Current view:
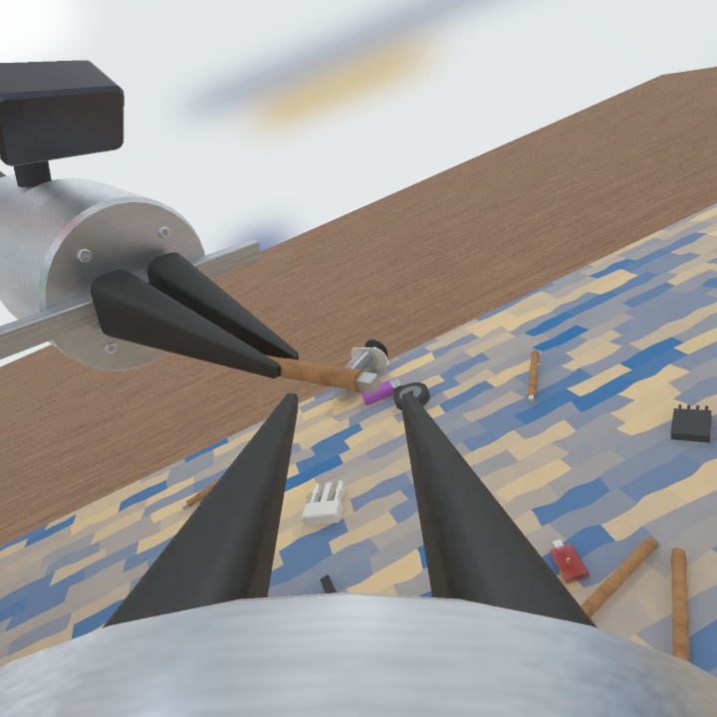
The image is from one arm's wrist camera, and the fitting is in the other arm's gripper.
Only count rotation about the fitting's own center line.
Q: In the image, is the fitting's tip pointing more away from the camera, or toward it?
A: toward
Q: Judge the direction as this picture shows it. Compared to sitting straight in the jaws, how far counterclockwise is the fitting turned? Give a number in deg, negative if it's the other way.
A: 15
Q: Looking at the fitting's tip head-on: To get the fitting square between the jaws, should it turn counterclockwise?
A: no
